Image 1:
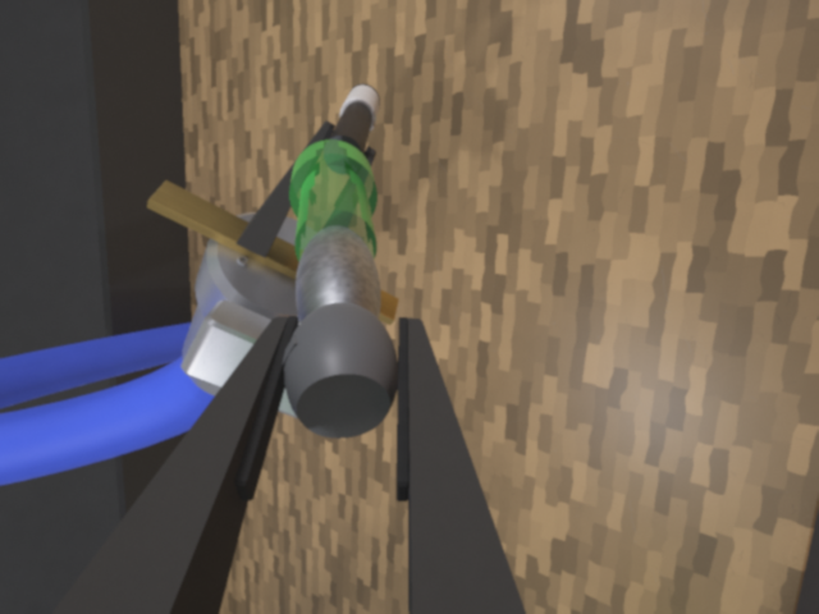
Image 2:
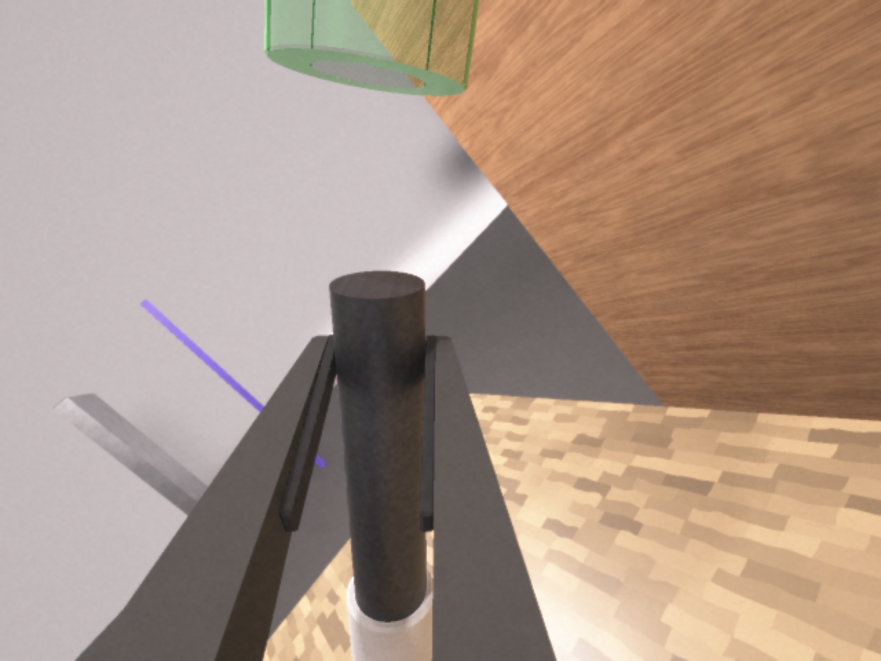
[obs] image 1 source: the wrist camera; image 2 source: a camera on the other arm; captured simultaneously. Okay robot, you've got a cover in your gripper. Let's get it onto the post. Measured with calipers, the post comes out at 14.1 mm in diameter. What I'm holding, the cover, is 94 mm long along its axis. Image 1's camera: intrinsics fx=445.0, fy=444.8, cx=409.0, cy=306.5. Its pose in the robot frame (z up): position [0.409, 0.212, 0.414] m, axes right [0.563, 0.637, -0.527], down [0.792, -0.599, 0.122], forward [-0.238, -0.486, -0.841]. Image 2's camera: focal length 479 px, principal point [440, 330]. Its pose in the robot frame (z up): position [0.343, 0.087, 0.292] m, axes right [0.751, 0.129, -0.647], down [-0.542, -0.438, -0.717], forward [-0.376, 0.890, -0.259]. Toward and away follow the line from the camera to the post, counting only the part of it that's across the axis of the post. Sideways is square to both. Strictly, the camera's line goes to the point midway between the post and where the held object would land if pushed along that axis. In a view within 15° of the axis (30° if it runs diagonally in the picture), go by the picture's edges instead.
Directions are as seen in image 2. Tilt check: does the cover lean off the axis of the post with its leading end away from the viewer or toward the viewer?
toward

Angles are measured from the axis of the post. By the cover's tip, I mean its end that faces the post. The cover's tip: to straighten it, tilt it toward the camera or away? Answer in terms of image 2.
Away, by 3°.

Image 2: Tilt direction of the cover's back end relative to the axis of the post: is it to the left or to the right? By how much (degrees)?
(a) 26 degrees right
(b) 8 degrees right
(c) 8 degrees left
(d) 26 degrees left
b

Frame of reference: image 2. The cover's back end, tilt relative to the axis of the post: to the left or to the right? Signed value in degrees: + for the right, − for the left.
8
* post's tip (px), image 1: [342, 155]
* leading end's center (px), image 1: [333, 180]
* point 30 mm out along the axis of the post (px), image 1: [331, 183]
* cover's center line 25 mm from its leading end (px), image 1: [334, 212]
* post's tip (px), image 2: [377, 283]
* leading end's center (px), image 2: [369, 75]
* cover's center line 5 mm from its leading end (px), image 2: [373, 30]
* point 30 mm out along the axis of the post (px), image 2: [367, 50]
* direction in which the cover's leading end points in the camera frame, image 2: [-0.14, 0.94, 0.31]
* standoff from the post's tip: 27 mm
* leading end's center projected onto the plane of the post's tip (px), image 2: [378, 283]
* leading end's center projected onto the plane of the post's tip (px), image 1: [343, 155]
